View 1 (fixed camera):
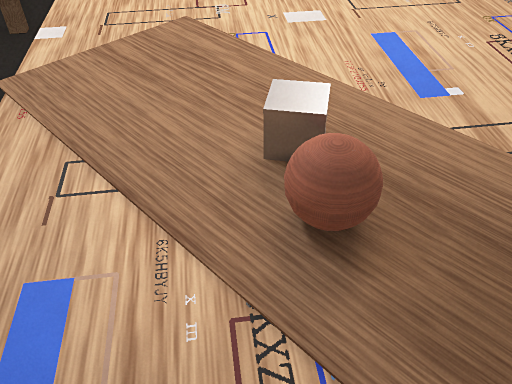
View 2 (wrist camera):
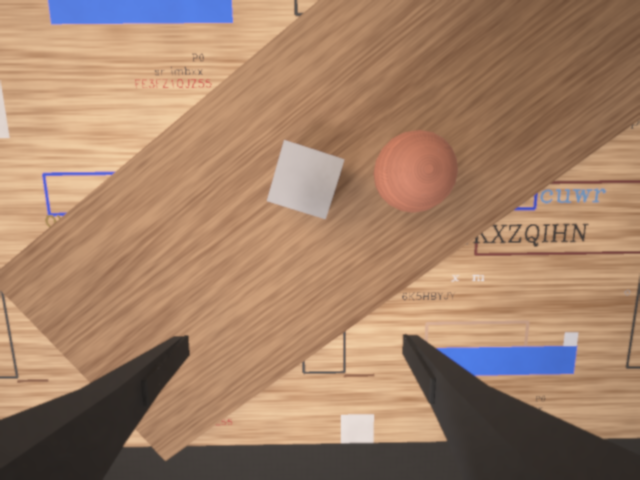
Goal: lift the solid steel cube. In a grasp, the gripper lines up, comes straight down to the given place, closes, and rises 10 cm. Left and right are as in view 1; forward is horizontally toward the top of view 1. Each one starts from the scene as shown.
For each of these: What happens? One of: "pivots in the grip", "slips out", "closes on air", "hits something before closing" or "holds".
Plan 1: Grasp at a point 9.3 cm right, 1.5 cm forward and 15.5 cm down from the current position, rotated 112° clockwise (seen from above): holds
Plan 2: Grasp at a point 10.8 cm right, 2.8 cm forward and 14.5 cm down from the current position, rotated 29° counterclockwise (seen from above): slips out
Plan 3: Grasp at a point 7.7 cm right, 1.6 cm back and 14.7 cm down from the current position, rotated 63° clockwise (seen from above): slips out
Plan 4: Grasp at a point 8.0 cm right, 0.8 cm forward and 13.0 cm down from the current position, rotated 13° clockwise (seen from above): holds
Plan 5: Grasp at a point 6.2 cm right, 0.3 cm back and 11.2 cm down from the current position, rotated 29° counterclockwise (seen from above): closes on air
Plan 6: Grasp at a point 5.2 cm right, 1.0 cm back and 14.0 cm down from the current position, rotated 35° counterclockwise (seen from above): hits something before closing
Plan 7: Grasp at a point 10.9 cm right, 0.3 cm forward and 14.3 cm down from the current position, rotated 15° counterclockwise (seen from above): slips out
